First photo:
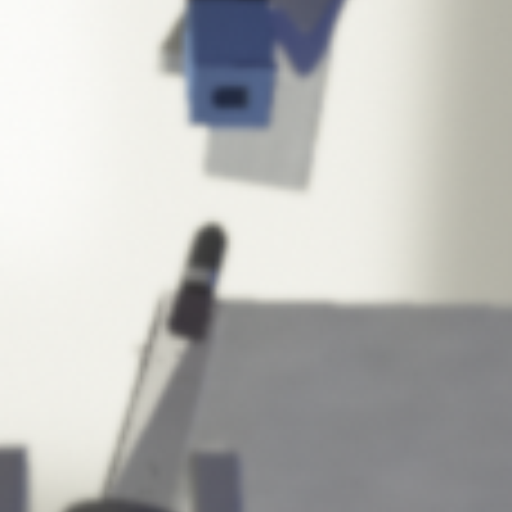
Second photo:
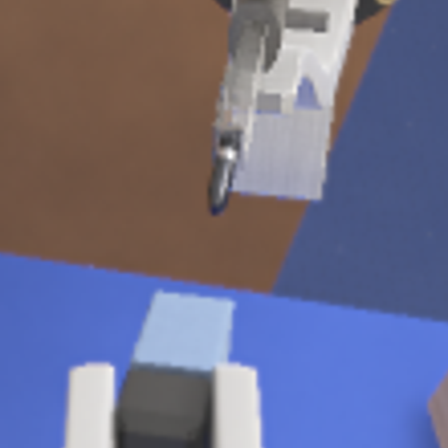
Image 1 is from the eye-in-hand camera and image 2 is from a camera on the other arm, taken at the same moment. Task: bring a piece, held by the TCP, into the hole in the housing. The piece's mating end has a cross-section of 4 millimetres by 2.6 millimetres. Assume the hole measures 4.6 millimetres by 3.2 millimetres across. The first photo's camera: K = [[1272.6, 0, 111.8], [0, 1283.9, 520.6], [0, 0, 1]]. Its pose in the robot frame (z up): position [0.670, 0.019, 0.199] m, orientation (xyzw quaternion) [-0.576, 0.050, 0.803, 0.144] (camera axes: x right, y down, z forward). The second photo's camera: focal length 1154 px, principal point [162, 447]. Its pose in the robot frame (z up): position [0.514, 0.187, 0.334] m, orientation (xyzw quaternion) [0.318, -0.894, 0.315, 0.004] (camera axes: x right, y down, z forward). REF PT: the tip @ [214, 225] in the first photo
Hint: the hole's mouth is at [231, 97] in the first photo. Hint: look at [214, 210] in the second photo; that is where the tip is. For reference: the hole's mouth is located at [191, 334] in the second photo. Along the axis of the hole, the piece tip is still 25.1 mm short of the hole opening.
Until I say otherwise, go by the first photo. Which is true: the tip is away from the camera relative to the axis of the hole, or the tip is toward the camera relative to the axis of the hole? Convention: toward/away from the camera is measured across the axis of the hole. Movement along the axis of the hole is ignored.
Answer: Toward
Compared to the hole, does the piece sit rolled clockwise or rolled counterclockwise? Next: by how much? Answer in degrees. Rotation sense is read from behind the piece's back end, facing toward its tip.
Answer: Unclear from this view: probably between 16° clockwise and 15° counterclockwise. A closer look or another angle would help.
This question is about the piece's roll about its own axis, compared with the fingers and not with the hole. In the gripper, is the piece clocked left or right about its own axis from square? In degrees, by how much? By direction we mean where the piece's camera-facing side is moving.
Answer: Hard to tell from this view: probably between 18° left and 13° right. A closer look or another angle would help.
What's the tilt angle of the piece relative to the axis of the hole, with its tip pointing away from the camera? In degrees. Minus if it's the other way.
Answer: 2
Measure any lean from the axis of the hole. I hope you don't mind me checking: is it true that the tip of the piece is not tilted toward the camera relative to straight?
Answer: Yes
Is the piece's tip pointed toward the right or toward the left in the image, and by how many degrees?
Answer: Toward the right, 12°
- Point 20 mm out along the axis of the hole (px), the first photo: [239, 203]
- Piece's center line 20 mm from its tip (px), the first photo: [178, 354]
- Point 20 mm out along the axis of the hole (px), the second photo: [214, 251]
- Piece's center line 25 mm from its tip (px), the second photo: [239, 102]
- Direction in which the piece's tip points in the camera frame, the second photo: [-0.17, 0.74, -0.65]
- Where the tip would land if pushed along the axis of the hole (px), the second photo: [184, 309]
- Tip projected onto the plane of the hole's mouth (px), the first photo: [206, 90]
